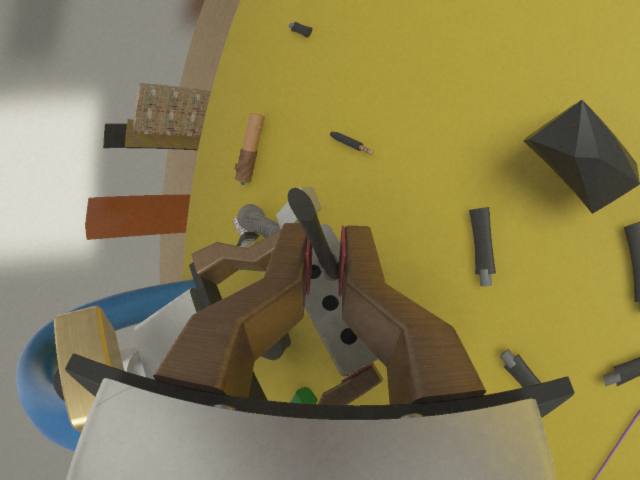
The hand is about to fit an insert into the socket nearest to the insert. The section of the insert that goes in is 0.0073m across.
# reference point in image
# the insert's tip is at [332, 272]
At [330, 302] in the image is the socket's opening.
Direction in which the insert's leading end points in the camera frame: [0.23, 0.50, 0.83]
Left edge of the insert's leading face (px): [323, 272]
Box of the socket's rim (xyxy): [322, 295, 338, 310]
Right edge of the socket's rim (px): [338, 303]

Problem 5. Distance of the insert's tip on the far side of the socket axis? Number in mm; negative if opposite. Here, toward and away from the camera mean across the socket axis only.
3

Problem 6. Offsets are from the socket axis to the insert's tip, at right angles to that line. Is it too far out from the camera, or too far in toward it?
Too far out from the camera, 3 mm.

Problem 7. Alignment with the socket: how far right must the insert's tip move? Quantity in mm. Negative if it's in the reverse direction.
0
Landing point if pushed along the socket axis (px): [330, 297]
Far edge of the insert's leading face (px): [333, 264]
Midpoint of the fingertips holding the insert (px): [326, 245]

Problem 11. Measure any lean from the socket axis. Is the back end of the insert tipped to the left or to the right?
left
